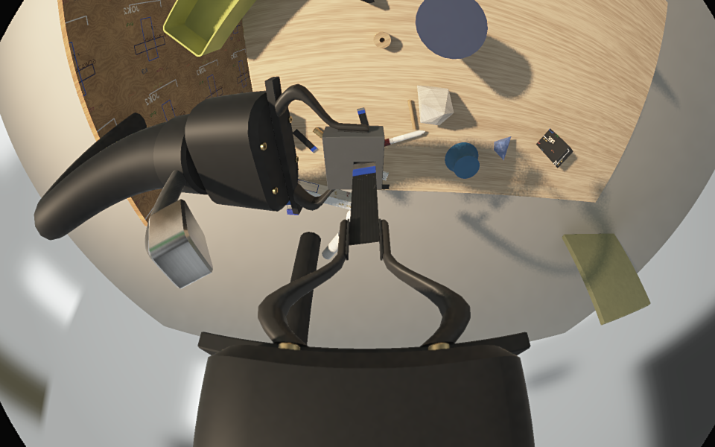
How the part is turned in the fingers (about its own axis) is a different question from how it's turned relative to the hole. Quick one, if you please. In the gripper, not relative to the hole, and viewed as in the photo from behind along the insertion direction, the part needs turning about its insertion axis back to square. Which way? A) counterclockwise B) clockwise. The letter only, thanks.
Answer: B

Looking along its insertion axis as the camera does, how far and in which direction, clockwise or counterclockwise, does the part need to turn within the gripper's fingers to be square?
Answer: It needs to turn 11° clockwise in the fingers.

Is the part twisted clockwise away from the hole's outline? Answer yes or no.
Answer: No

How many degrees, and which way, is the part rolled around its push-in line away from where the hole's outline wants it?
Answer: 11° counterclockwise.

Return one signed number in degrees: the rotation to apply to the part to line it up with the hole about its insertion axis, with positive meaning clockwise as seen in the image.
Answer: 11

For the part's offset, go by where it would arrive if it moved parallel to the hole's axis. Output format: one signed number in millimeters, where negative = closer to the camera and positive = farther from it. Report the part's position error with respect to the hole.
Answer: -7

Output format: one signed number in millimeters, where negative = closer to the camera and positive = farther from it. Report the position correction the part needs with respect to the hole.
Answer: 7
